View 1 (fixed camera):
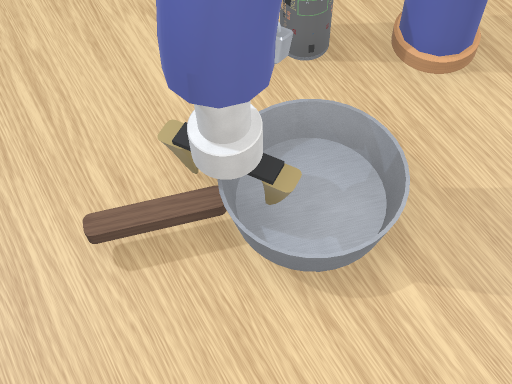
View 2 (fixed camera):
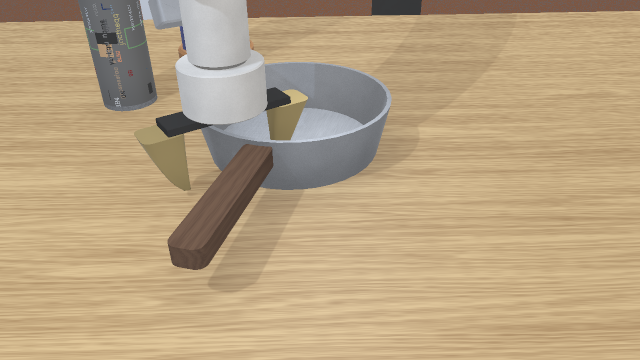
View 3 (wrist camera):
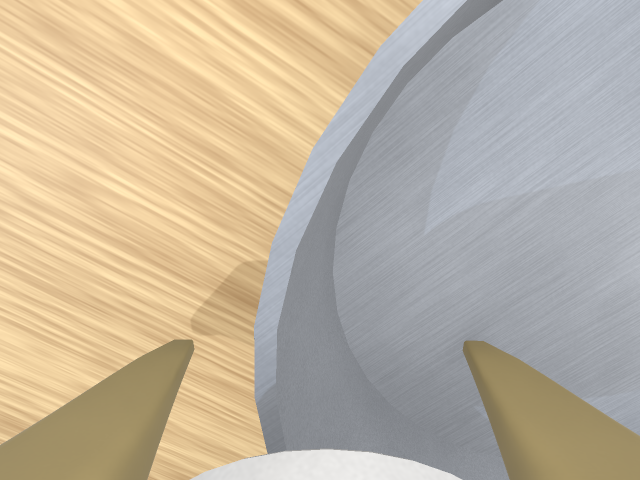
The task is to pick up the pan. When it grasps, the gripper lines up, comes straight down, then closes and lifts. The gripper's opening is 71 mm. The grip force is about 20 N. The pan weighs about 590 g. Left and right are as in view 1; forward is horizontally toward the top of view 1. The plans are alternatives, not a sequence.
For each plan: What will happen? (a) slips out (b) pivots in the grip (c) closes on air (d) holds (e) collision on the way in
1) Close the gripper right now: b
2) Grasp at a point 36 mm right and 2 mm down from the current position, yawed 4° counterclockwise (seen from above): e
